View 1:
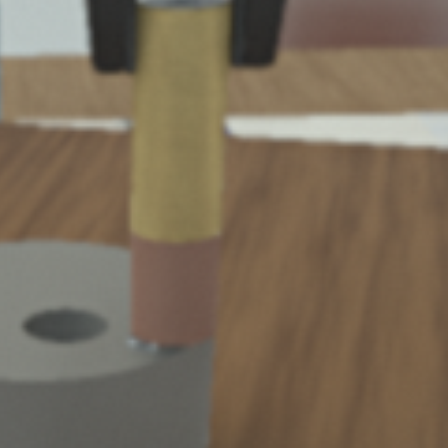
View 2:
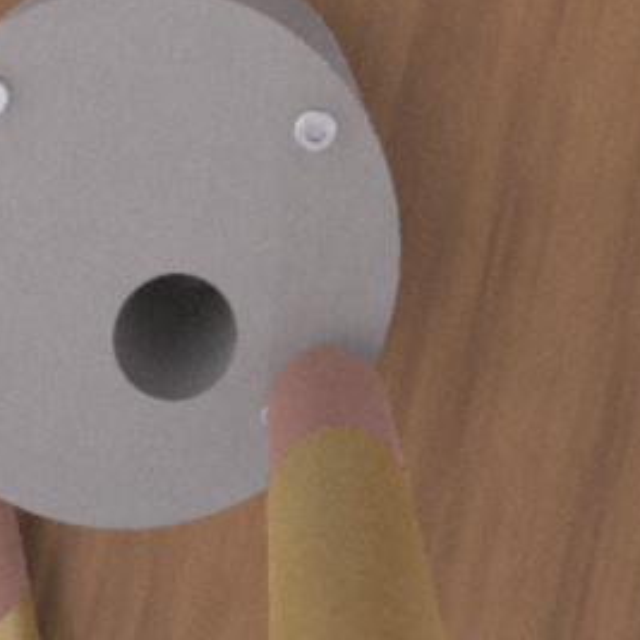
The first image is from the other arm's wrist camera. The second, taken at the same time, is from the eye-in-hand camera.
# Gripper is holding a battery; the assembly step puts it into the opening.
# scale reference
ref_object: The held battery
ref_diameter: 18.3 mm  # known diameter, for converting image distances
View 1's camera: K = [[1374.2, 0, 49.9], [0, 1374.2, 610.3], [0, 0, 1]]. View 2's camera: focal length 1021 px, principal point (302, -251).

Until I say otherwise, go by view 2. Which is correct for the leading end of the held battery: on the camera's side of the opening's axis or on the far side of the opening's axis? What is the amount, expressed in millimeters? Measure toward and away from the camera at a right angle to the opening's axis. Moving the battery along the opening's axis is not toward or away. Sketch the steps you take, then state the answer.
View 2: tip at (326, 409), opening at (175, 336)
View 1: tip at (172, 331), opening at (65, 325)
Let g be the gap along the axis, d the offset away from view 2's camera, and s the offset to the right in view 2
s ≈ 22.6 mm
In view 2 it looks 7.2 mm out along the axis: 0.45 g + 0.88 d - 0.13 s = 7.2
In view 1 it looks -1.3 mm out along the axis: 0.92 g - 0.39 d + 0.01 s = -1.3
Solving: g = 2.7 mm, d = 10.2 mm
Final answer: Far side, 10.2 mm
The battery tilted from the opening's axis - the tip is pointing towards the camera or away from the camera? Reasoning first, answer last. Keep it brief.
If it were straight, the battery would be seen about 30° from end-on
It's seen about 27° from end-on
Its back end leans 30 - 27 = 3° towards the camera, so its tip points away from the camera
Final answer: Away
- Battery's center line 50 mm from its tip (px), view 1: (180, 84)
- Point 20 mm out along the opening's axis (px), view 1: (65, 236)
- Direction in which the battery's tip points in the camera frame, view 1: [0.02, 0.84, 0.54]
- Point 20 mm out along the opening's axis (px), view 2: (164, 415)
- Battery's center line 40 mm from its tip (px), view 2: (352, 605)
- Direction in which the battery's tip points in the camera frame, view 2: [-0.05, 0.10, 0.99]
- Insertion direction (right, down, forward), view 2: [-0.06, 0.06, 1.00]
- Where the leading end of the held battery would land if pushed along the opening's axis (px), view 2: (325, 398)
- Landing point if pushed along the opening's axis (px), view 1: (172, 342)
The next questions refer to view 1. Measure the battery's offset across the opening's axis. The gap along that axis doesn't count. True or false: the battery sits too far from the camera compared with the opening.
False
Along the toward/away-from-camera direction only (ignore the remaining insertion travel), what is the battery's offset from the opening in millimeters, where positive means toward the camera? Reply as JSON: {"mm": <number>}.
{"mm": 8.5}
